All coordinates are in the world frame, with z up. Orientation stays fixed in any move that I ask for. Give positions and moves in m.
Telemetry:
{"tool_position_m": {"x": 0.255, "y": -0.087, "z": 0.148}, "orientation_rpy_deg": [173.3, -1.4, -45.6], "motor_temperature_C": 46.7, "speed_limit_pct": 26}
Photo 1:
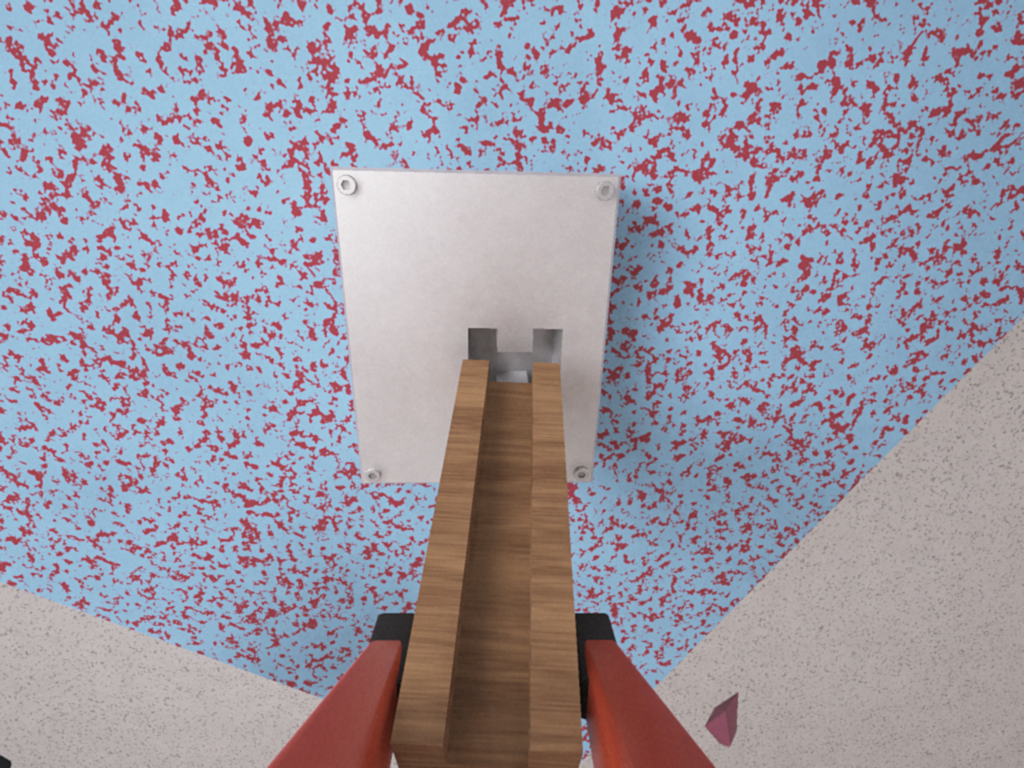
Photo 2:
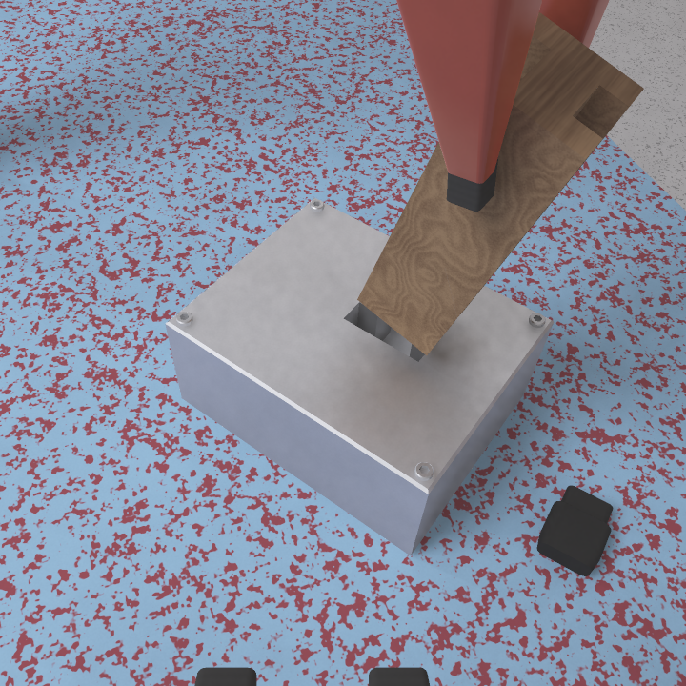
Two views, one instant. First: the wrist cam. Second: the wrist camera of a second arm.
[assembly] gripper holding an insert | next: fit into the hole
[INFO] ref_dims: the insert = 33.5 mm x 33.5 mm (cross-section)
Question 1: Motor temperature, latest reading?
46.7 C
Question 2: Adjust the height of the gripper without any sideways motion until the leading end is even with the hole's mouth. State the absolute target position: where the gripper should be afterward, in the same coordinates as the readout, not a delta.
{"x": 0.255, "y": -0.087, "z": 0.135}
